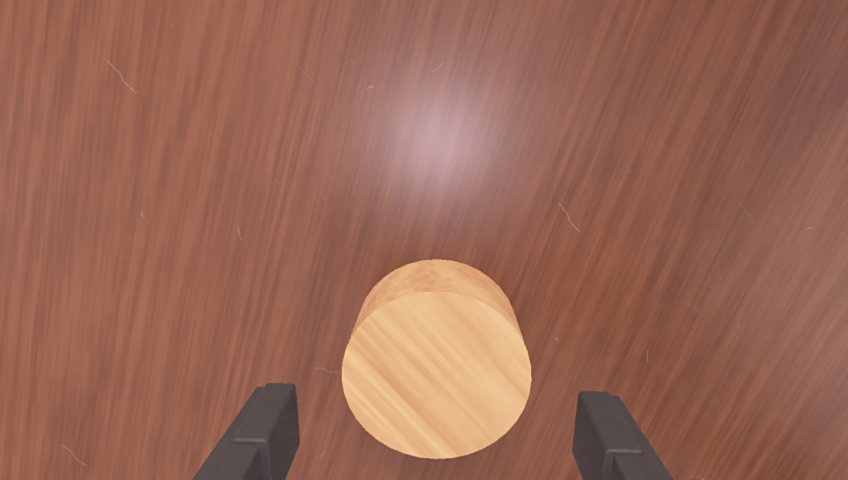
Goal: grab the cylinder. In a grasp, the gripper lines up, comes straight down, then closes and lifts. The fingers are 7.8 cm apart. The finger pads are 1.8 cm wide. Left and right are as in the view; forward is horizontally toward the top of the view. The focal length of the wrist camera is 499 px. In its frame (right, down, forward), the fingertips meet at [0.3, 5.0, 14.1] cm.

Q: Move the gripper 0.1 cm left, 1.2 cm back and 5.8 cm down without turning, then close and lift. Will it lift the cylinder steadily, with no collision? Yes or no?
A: Yes

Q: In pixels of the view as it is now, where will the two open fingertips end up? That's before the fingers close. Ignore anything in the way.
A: [336, 350] and [531, 355]

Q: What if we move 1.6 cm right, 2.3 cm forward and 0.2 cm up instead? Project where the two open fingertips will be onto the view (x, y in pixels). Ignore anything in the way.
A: [348, 346] and [644, 353]

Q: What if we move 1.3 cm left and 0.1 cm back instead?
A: [254, 417] and [528, 424]

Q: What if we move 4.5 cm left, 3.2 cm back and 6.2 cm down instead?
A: [239, 386] and [423, 391]

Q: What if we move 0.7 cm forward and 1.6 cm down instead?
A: [310, 364] and [563, 370]

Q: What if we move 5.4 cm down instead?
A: [336, 329] and [538, 333]

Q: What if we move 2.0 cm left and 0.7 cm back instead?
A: [231, 434] and [501, 442]

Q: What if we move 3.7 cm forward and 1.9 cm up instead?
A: [263, 328] and [610, 335]
